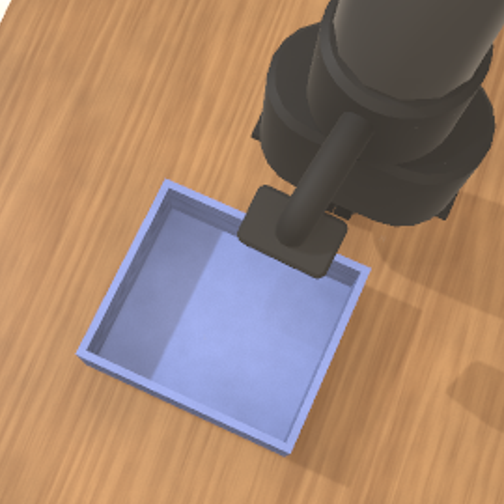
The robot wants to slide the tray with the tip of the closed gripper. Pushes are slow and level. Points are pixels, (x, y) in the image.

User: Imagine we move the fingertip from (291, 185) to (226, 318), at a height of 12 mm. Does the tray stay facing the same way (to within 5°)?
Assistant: Yes
